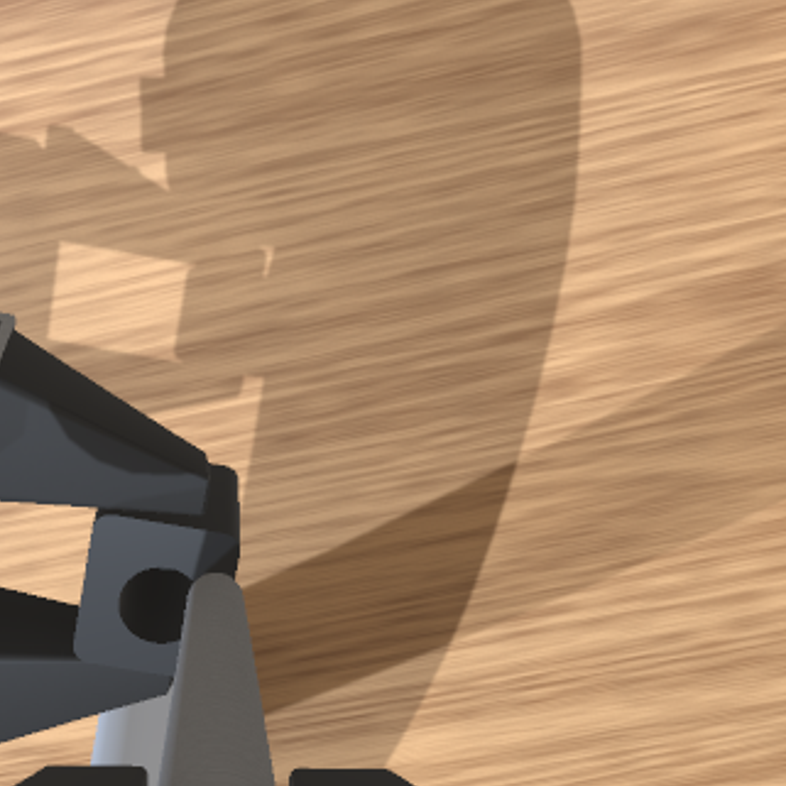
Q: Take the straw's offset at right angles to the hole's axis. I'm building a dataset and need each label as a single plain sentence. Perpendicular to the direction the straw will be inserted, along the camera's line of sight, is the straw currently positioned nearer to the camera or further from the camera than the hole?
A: It is positioned nearer to the camera.
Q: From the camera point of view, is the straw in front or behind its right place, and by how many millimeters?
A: In front, 2.8 mm
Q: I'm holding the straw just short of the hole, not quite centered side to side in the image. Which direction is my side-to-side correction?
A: Leftward.
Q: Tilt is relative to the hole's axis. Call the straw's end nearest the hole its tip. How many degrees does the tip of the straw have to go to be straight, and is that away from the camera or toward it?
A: 19°, toward the camera
